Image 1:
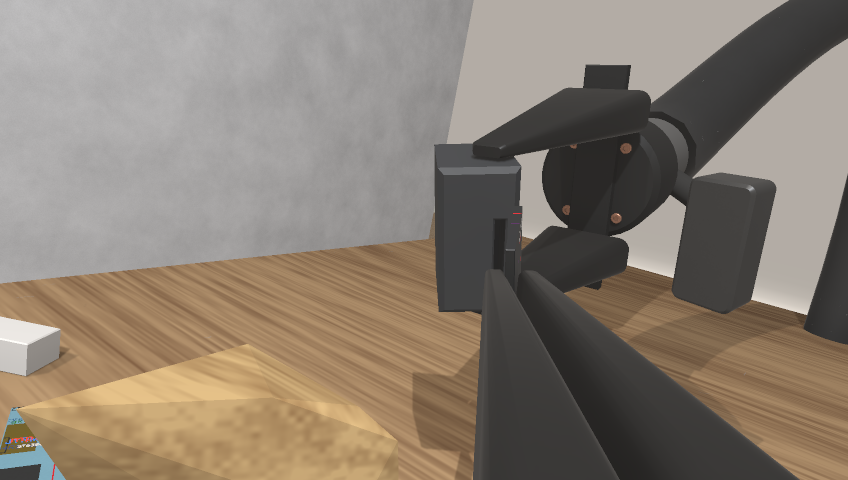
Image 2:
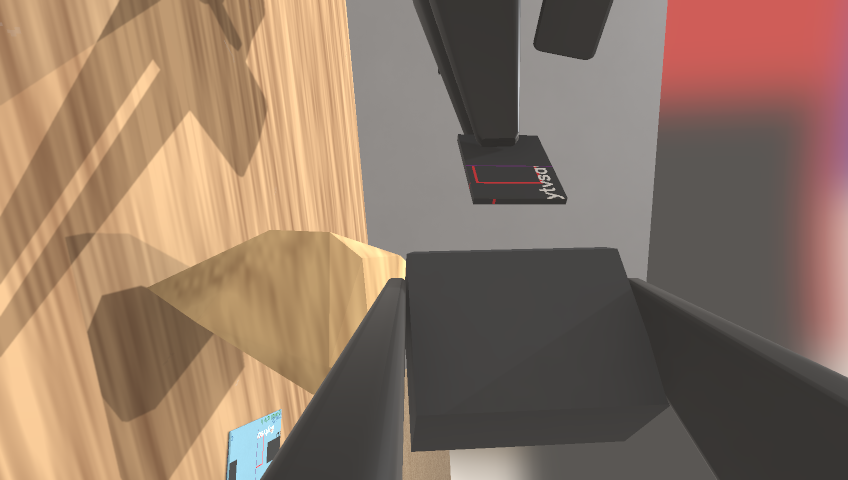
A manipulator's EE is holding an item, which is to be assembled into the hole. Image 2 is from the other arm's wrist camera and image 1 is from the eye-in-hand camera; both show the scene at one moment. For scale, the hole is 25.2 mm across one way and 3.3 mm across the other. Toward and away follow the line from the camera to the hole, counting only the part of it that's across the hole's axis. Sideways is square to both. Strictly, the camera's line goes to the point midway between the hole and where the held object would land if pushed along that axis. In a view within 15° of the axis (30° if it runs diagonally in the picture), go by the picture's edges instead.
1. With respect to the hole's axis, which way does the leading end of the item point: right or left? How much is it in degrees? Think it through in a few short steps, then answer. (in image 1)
Leading end at (517, 246)
20 mm back along its center line: (513, 277)
If it were straight, that would be at (532, 277)
The difference has a component of 17.5 px left
At about 4.16 px/mm, that's 17.5 / 4.16 = 4.2 mm
Its rear end leans asin(4.2 / 20) = 12° that way, so its leading end points right
Final answer: Right, 12 deg
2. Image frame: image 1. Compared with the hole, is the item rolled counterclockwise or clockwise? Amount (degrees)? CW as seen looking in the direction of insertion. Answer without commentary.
Counterclockwise, 1 deg
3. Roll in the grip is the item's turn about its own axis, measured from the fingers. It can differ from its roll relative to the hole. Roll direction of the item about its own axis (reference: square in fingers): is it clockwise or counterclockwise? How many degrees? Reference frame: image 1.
Counterclockwise, 5 deg
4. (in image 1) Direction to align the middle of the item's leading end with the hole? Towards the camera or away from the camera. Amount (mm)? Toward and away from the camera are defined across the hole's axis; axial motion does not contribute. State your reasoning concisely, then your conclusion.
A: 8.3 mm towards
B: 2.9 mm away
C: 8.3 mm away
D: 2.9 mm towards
Image 1: leading end at (517, 246), hole at (499, 258)
Image 2: leading end at (520, 201), hole at (488, 259)
Let g be the gap along the axis, d the offset away from image 1's camera, and s the offset to the right in image 1
s ≈ 6.3 mm
In image 1 it looks -1.3 mm out along the axis: 0.42 g + 0.91 d - 0.04 s = -1.3
In image 2 it looks 13.1 mm out along the axis: 0.84 g + 0.32 d + 0.43 s = 13.1
Solving: g = 15.5 mm, d = -8.3 mm
Final answer: C
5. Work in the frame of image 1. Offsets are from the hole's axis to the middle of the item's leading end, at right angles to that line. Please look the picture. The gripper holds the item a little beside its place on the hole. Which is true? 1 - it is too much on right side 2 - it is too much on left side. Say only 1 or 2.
1
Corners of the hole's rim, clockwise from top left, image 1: (495, 220), (505, 220), (502, 294), (492, 294)
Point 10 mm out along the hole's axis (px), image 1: (503, 271)
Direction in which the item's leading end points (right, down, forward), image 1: [0.24, -0.35, 0.91]
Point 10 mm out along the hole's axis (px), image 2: (482, 226)
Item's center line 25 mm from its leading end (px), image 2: (501, 149)
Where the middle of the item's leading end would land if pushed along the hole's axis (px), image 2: (532, 252)
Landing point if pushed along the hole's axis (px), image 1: (508, 227)
